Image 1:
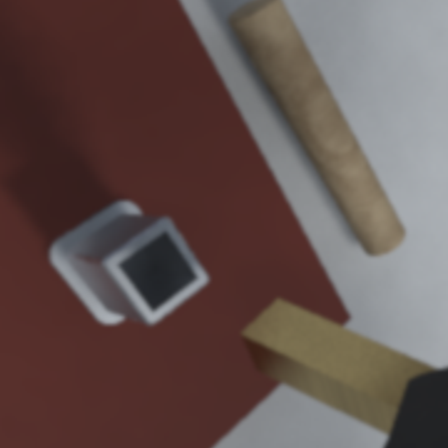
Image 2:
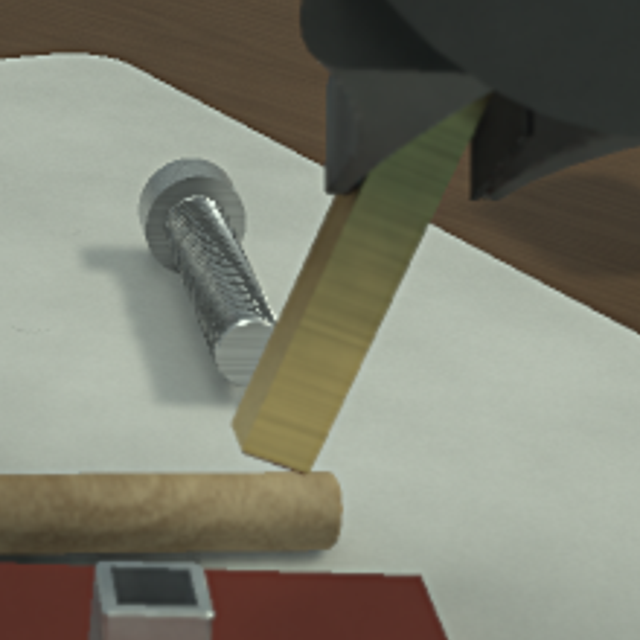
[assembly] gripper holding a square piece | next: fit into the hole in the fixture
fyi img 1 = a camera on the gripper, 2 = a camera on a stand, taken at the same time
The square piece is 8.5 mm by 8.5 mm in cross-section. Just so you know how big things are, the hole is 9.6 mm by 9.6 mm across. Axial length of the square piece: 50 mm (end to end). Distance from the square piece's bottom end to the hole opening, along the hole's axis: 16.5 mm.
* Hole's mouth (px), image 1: x=159, y=271
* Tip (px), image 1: x=265, y=333
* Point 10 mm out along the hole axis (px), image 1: x=190, y=278
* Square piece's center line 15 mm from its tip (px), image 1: x=338, y=368
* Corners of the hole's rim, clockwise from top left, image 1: x=116, y=264, x=166, y=230, x=198, y=278, x=153, y=313
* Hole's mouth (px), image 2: x=153, y=586
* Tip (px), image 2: x=268, y=452
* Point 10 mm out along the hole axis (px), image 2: x=161, y=510
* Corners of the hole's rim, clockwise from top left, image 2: x=110, y=566, x=189, y=568, x=198, y=607, x=116, y=605
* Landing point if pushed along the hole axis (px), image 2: x=251, y=578
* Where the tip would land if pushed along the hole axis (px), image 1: x=211, y=319
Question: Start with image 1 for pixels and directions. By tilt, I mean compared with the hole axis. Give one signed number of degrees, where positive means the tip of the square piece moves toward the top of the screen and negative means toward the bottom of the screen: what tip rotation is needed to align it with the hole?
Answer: -9
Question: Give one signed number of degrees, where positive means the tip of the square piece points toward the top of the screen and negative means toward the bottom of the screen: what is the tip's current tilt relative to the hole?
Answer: 9
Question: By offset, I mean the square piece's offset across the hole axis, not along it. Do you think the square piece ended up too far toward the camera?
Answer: No
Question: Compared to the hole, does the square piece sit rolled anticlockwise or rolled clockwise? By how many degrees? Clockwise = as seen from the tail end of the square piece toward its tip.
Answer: 0 deg
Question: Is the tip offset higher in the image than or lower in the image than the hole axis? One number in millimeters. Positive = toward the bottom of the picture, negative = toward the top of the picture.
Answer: +6
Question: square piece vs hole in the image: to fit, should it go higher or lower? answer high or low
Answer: high
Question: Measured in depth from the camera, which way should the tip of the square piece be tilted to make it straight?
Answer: Away from the camera
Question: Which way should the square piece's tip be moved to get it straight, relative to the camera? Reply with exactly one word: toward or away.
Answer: away
